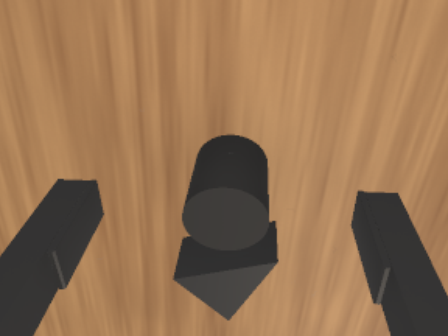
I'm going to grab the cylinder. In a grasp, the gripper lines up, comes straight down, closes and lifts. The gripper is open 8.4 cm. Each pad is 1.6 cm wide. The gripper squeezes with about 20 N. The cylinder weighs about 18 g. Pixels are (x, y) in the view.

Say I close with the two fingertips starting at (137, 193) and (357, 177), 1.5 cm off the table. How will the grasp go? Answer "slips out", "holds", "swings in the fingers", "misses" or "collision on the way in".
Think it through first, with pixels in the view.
Way in: clear.
The fingers overlap it by 1.3 cm from their tips.
Width at the pads: 3.0 cm
Once gripped, the pads press on it head-on.
Weight: about 18 g
Center of mass: (229, 189), 0.2 cm horizontally from the middle of where it's gripped
The pads can hold that.
Answer: holds
